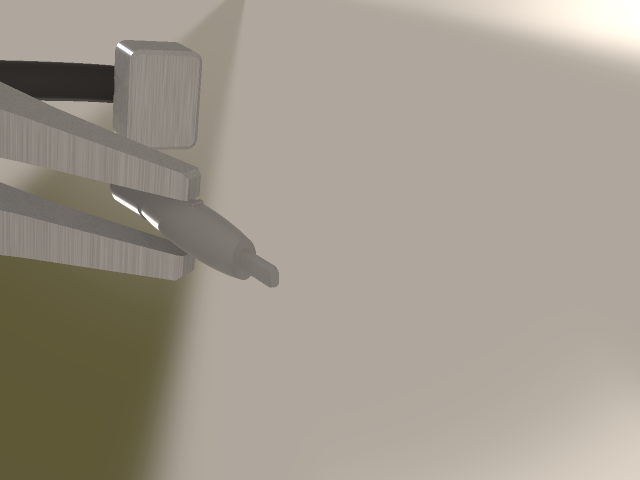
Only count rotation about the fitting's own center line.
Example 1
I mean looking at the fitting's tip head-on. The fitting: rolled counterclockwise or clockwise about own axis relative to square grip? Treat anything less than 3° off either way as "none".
Counterclockwise
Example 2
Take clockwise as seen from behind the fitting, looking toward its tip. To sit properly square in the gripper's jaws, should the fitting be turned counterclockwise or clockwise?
Counterclockwise
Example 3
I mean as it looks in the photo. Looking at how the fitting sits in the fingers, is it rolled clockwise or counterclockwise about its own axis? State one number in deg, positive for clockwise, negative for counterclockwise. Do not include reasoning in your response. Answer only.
-10.0
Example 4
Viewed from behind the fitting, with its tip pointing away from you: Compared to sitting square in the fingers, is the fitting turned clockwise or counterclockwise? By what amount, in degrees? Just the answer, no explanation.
Clockwise, 10.0°
